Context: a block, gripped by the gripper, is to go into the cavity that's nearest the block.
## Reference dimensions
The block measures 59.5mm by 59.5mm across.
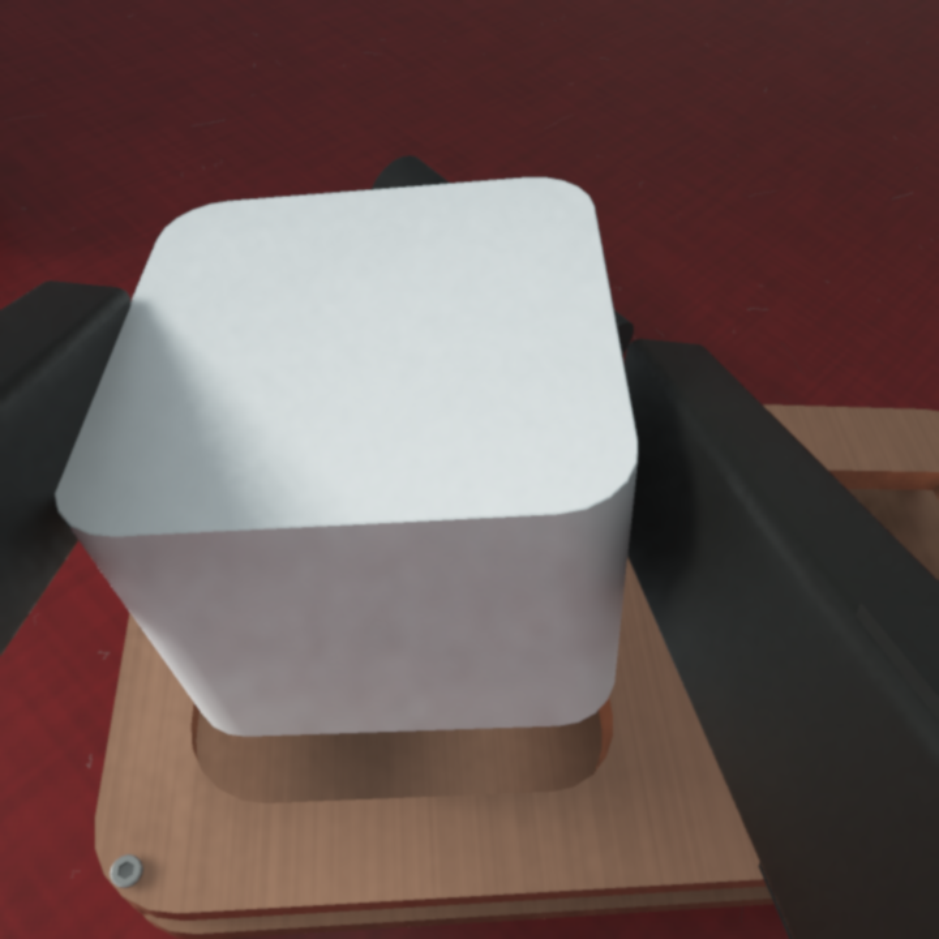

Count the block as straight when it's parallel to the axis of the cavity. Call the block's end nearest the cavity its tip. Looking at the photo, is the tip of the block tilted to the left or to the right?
To the right.
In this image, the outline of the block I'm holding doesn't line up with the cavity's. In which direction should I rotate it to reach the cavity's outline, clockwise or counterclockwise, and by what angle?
Counterclockwise, 5°.
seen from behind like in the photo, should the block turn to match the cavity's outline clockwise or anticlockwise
anticlockwise
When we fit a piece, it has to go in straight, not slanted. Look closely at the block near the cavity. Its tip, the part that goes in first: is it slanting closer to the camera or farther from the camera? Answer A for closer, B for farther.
A
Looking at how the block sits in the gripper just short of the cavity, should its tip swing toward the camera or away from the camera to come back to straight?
Its tip should swing 4° away from the camera.
